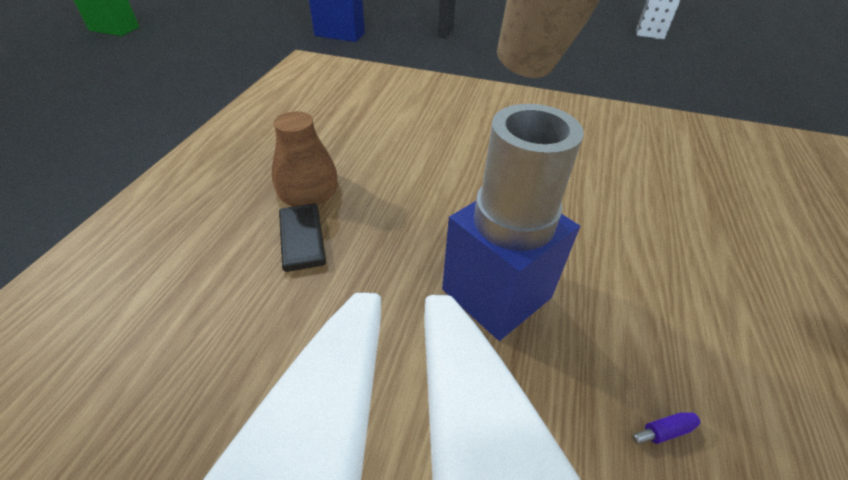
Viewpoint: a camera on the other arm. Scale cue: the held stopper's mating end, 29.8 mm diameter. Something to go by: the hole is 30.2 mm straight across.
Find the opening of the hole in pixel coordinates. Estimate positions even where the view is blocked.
(537, 126)

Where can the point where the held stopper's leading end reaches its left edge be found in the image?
(497, 47)

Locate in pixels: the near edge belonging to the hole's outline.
(534, 143)

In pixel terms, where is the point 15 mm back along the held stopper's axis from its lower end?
(540, 22)

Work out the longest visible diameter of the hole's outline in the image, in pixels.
65

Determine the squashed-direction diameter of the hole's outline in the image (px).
33

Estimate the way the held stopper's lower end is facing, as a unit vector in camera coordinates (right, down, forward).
[-0.17, 0.49, 0.86]

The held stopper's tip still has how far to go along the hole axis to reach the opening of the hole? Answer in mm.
36.6 mm

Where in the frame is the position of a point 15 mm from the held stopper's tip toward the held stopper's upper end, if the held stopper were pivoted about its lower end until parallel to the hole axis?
(533, 16)

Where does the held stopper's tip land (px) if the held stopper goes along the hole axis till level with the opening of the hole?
(509, 137)

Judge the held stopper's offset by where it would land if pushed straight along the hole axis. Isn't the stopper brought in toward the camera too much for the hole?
Yes

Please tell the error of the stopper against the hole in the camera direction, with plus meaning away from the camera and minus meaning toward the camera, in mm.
-13.8 mm

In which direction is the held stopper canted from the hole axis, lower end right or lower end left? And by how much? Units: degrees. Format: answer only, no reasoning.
12° left

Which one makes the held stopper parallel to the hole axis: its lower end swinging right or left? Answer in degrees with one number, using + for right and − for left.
+12

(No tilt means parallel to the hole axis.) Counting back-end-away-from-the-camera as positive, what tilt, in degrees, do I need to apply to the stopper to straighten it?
11 degrees
